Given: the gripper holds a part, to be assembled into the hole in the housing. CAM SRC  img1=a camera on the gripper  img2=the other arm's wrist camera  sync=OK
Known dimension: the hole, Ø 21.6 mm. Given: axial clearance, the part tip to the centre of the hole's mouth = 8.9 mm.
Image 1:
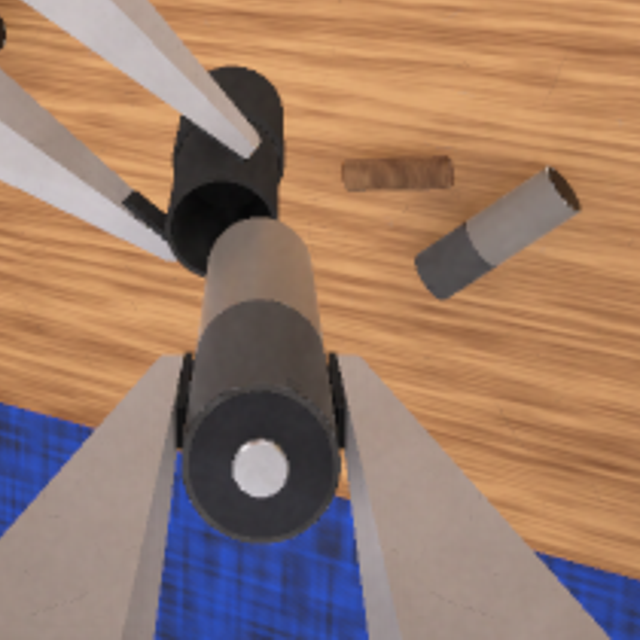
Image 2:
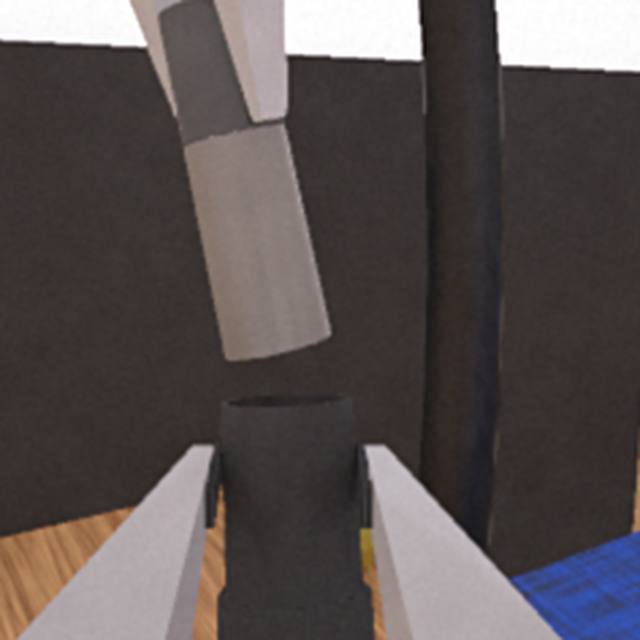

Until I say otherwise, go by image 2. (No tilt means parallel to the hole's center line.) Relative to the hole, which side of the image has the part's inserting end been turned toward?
Right
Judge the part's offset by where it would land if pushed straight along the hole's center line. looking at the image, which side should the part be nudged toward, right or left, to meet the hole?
right
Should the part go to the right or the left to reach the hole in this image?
The right
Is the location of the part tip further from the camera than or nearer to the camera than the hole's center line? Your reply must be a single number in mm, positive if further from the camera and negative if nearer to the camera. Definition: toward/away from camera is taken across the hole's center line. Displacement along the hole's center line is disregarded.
+8.7
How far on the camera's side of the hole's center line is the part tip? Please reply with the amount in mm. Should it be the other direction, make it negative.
-8.7
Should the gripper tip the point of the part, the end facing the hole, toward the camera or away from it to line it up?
Toward the camera
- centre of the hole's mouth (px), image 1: x=222, y=229
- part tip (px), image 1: x=260, y=269
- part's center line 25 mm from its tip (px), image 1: x=260, y=321
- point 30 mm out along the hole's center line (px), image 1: x=214, y=315
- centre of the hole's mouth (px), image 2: x=286, y=400
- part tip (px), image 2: x=278, y=347
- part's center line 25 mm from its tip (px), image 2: x=251, y=219
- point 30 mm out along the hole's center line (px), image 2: x=279, y=233
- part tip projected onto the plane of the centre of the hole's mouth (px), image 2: x=280, y=396
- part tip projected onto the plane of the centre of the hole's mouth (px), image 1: x=260, y=245
